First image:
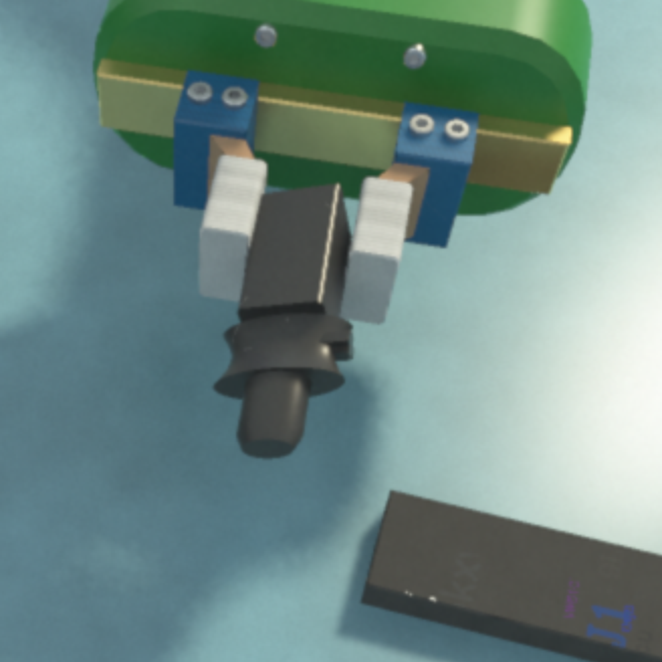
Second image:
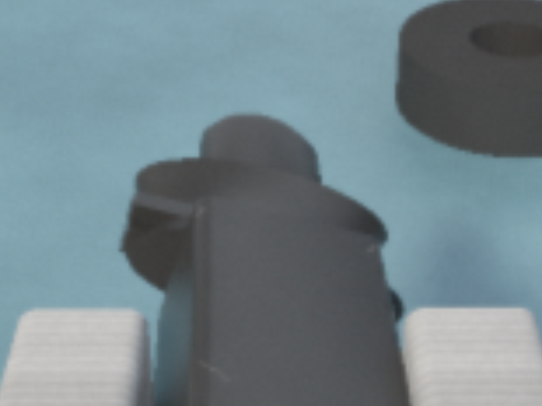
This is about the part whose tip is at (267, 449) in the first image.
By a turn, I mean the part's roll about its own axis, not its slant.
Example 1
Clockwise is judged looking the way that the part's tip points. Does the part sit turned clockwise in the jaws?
Yes

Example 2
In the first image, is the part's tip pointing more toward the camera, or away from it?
Toward

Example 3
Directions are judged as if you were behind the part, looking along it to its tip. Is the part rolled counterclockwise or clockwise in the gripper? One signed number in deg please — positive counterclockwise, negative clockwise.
-18

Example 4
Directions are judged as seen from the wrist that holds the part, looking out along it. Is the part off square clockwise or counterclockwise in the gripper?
Clockwise

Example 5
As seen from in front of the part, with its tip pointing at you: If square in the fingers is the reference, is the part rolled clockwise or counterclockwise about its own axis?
Counterclockwise
